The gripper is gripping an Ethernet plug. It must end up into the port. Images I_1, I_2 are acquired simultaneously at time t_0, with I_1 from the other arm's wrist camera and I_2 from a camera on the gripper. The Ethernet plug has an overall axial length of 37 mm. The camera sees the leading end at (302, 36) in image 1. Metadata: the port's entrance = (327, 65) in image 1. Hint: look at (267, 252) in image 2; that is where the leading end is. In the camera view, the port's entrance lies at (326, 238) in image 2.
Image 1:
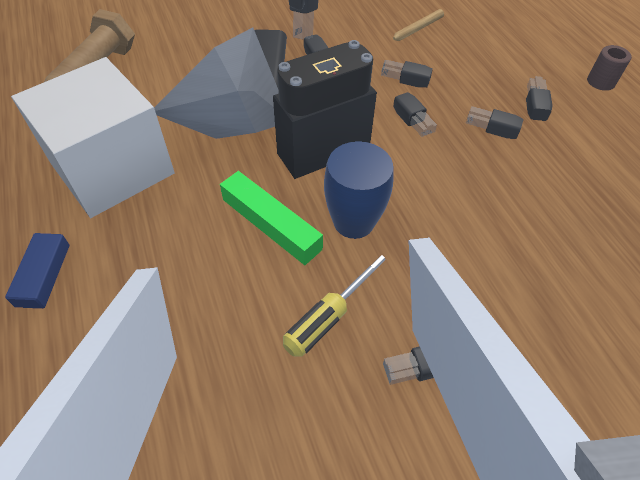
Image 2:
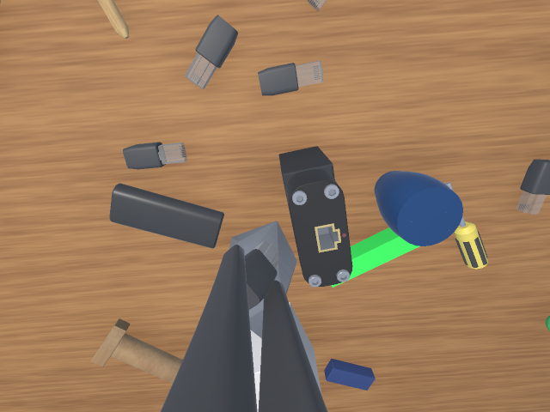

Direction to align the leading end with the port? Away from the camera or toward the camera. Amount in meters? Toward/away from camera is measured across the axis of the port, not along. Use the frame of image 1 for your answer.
Toward, 0.0248 m
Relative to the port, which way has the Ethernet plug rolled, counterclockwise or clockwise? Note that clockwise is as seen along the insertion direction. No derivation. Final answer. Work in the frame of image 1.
Counterclockwise
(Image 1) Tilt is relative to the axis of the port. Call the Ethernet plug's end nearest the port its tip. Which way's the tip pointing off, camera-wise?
Toward the camera.
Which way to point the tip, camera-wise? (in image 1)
Away from the camera.
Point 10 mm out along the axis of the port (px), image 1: (327, 50)
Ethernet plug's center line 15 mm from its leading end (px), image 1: (303, 9)
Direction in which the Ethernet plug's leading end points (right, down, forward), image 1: [-0.06, 0.78, 0.62]
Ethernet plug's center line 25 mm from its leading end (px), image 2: (250, 278)
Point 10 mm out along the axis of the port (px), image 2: (330, 249)
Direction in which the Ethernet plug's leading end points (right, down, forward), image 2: [0.24, -0.26, 0.94]
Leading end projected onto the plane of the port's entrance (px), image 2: (267, 250)
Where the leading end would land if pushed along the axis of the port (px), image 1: (302, 39)
